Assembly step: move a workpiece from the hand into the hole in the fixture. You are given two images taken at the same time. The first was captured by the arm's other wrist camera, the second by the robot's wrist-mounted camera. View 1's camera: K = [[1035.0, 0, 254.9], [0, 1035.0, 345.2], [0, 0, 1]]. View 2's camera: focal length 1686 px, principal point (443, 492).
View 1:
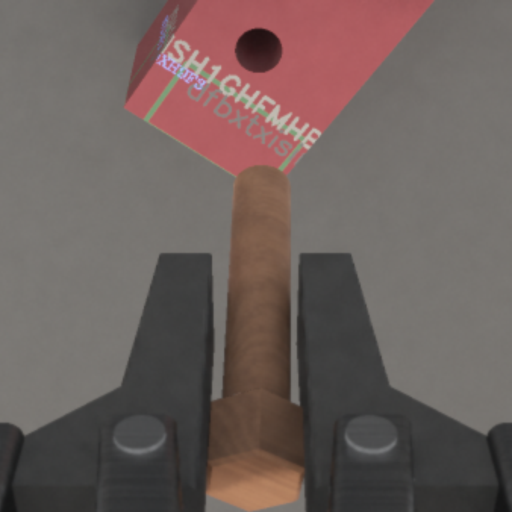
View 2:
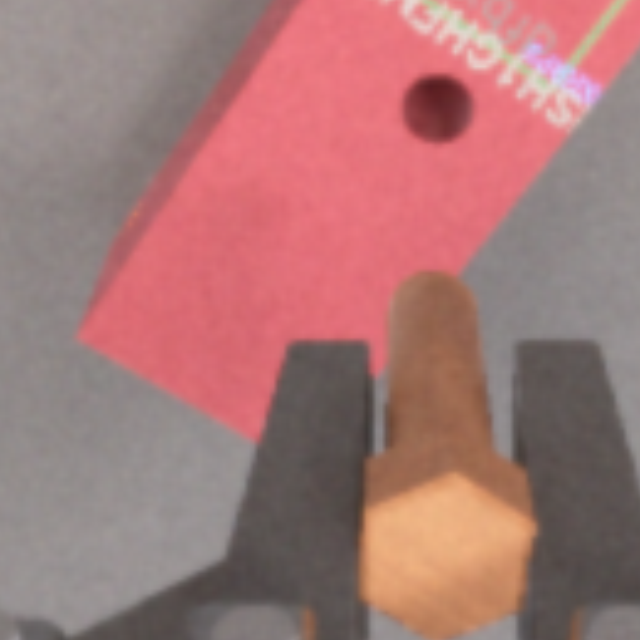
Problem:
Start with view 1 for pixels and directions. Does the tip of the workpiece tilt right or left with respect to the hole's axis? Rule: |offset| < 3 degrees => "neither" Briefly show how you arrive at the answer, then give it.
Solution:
Tip at (262, 184)
30 mm back along its center line: (257, 350)
If it were straight, that would be at (261, 321)
The difference has a component of 4.0 px left
At about 8.67 px/mm, that's 4.0 / 8.67 = 0.5 mm
Its tail end leans asin(0.5 / 30) = 1° that way, so its tip points right
Final answer: neither

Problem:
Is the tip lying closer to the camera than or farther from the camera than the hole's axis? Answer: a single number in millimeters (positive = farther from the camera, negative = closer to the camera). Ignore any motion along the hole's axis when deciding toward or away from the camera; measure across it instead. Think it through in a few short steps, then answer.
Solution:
View 1: tip at (262, 184), hole at (258, 50)
View 2: tip at (432, 311), hole at (437, 109)
Let g be the gap along the axis, d the offset away from view 1's camera, and s the offset to the right in view 1
s ≈ 0.6 mm
In view 1 it looks 17.5 mm out along the axis: 0.41 g + 0.91 d = 17.5
In view 2 it looks 17.0 mm out along the axis: 0.35 g - 0.94 d - 0.01 s = 17.0
Solving: g = 45.4 mm, d = -1.2 mm
Final answer: -1.2

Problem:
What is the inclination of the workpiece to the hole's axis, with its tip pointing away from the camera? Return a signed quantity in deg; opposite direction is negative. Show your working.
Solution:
Tip at (262, 184)
30 mm back along its center line: (257, 350)
If it were straight, that would be at (261, 321)
The difference has a component of 30.8 px farther from the camera
At about 6.7 px/mm, that's 30.8 / 6.7 = 4.6 mm
Its tail end leans asin(4.6 / 30) = 9° that way, so its tip points closer to the camera
Final answer: -9
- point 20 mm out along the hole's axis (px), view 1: (258, 105)
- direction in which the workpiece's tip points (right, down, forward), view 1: [0.02, -0.75, 0.66]
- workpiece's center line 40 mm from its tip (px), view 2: (442, 504)
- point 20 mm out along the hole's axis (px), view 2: (438, 181)
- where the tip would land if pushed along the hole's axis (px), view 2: (432, 119)
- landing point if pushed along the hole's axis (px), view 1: (262, 44)
